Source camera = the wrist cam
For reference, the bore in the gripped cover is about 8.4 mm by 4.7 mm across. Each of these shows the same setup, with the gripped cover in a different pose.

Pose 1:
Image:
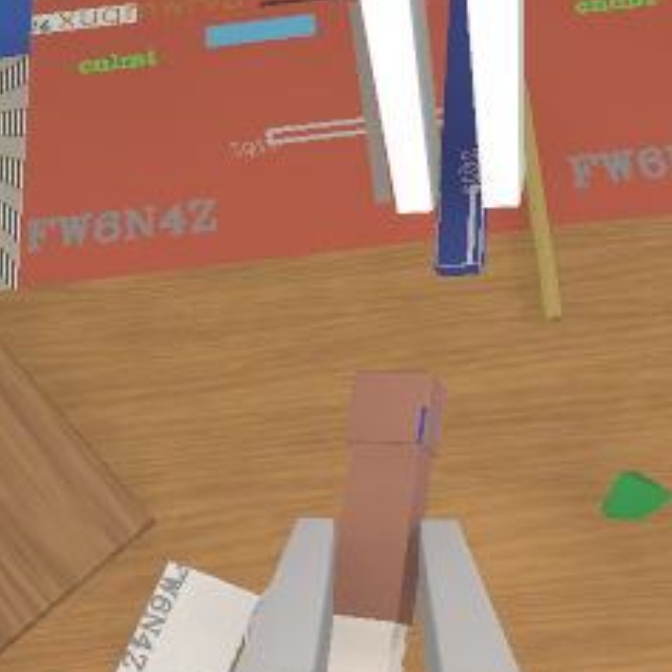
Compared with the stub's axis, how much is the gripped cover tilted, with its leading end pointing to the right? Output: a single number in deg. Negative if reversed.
4
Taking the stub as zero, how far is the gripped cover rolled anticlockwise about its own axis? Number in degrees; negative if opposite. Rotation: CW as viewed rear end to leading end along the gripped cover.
6
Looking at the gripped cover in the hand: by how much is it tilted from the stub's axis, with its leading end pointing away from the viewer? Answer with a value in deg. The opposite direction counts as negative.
1
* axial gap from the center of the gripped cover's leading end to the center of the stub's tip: 19 mm

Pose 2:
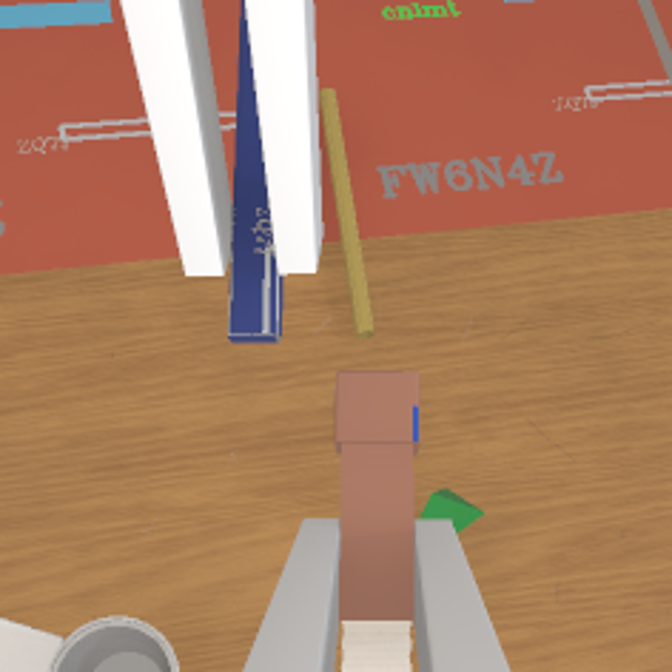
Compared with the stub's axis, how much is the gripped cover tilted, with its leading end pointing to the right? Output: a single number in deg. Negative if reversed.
1
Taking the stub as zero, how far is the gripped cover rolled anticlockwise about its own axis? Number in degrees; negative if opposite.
-3
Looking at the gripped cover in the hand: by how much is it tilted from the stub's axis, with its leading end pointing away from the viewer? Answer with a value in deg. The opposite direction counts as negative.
1
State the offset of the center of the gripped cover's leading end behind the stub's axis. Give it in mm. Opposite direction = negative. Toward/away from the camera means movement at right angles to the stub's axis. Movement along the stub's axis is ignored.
6
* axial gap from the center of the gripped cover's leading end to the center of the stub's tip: 4 mm

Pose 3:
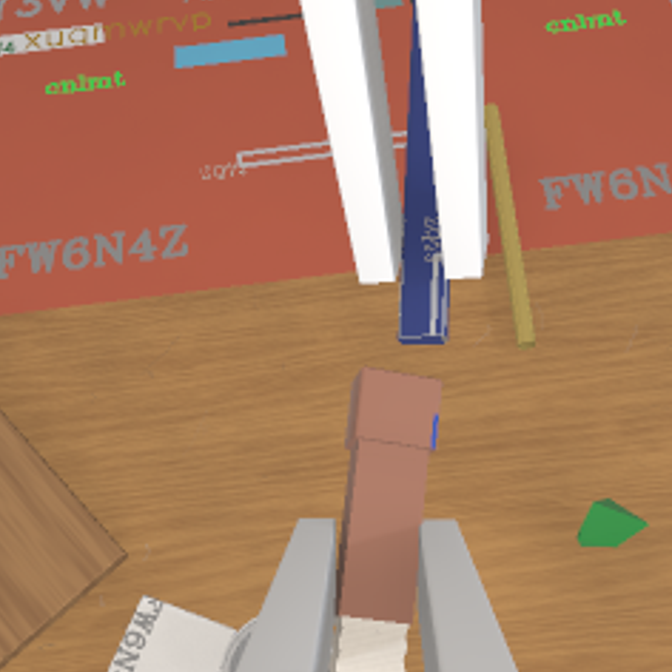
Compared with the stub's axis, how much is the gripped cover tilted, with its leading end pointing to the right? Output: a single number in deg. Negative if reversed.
3
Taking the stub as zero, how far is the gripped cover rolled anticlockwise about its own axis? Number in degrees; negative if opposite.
-25
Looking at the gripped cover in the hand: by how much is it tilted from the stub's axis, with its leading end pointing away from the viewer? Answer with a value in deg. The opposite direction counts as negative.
0
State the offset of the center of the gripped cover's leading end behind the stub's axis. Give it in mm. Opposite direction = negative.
-2
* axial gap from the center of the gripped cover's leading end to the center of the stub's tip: 8 mm

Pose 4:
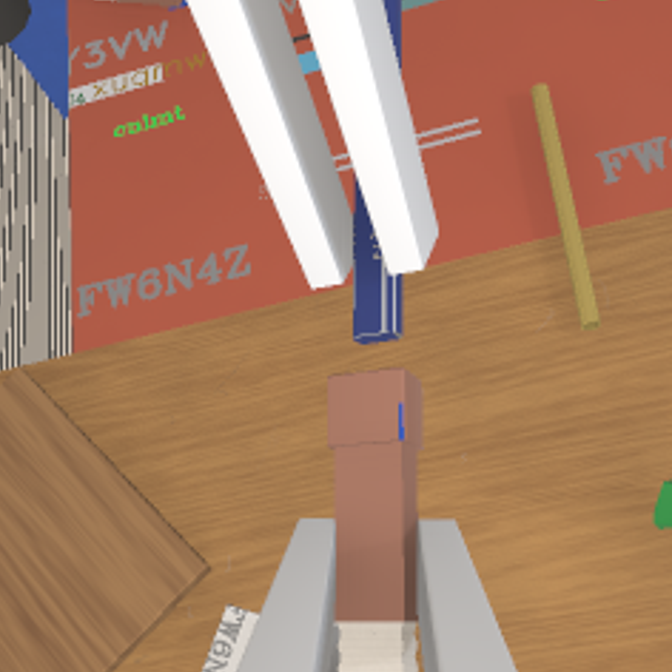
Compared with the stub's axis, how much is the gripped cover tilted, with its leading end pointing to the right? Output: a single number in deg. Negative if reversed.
-1
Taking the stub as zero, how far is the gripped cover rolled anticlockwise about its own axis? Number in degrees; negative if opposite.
-2
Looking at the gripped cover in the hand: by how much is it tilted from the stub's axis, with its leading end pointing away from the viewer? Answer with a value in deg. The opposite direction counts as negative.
-2
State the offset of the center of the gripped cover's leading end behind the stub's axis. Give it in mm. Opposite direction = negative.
-4
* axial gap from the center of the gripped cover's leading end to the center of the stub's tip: 8 mm

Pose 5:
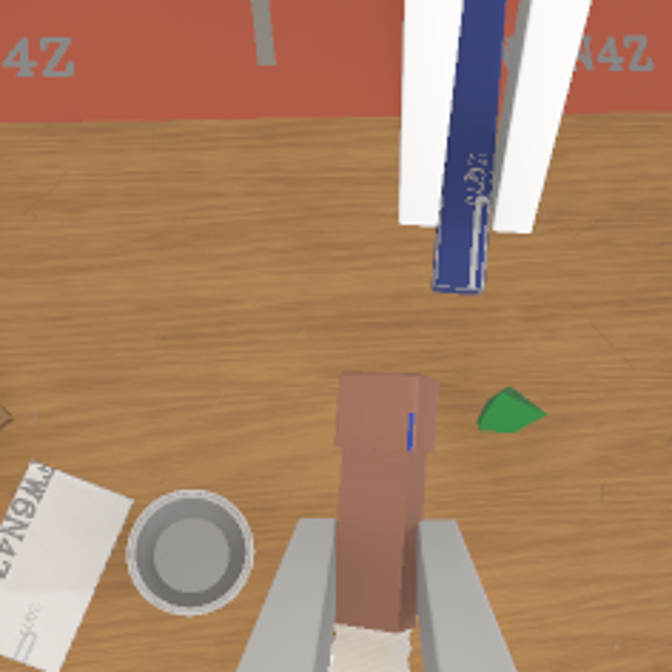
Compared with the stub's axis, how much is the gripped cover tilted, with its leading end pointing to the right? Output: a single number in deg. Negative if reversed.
-1
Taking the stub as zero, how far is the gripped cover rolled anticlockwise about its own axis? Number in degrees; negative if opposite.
23
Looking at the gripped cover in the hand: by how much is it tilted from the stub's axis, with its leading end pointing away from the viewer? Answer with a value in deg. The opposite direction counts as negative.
-2
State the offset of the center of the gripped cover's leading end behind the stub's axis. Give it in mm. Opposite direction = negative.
-2
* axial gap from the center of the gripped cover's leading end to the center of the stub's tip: 14 mm

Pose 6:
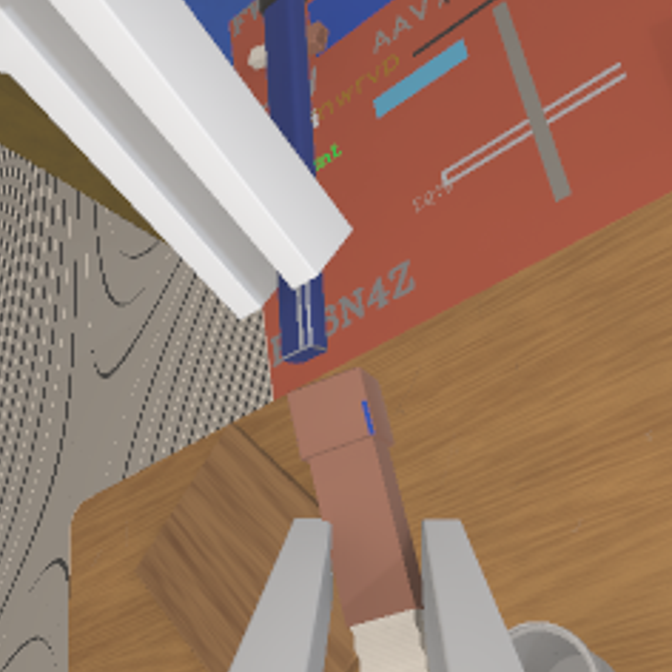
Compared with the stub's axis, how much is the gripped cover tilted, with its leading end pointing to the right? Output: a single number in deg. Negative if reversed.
-9
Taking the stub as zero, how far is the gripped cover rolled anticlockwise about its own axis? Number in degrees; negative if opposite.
-26
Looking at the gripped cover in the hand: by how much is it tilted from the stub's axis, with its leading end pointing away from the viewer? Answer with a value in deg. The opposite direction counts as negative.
3
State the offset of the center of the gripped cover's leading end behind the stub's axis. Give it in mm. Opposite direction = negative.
4
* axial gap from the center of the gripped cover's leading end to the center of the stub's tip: 4 mm

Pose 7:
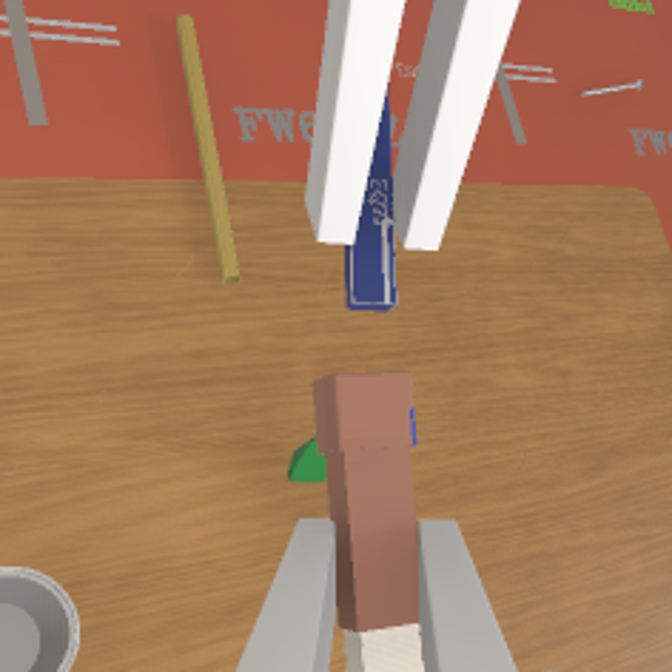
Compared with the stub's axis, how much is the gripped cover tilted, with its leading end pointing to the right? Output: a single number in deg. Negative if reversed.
-3
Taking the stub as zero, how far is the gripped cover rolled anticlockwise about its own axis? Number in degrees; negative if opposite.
-9
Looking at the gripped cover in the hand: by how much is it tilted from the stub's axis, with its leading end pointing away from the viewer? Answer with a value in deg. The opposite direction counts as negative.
-6
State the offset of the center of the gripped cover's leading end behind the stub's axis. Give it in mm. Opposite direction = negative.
-5
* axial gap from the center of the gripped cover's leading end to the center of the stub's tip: 12 mm

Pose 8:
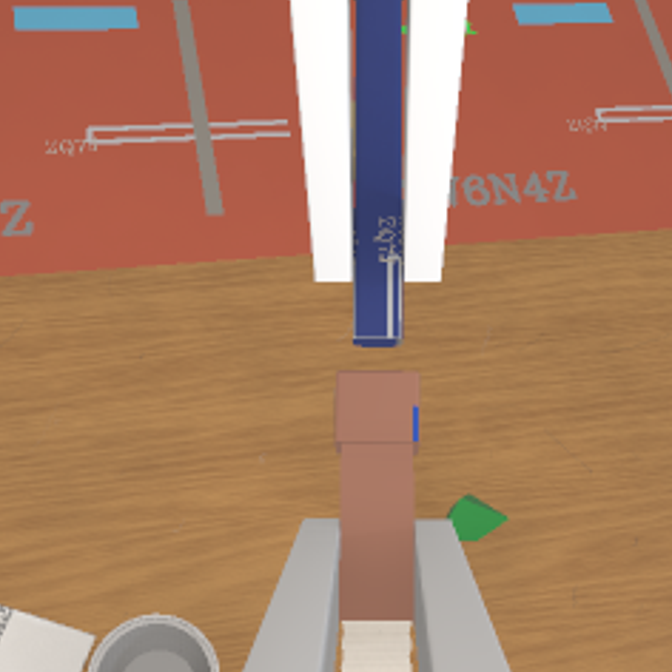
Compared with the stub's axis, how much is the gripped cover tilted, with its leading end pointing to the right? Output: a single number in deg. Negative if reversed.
0
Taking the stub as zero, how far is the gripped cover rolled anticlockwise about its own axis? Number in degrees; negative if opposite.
0
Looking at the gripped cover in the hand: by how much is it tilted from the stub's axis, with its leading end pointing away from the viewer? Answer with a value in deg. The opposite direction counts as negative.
0
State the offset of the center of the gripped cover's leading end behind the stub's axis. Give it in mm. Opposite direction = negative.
0
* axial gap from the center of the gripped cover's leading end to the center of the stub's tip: 6 mm
